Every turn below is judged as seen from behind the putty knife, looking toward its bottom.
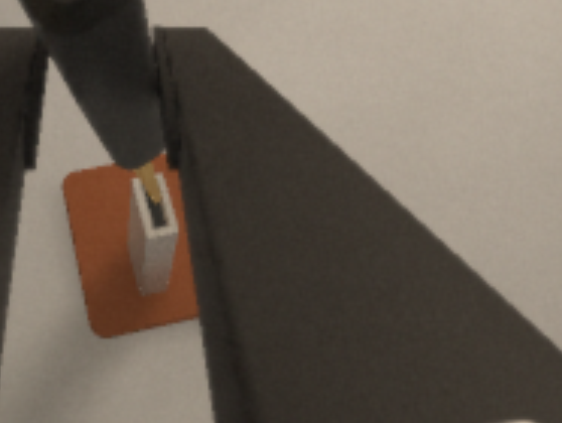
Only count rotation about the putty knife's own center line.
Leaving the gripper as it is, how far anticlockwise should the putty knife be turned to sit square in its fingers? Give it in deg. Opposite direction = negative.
-32
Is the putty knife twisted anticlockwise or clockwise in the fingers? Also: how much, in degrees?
32° anticlockwise
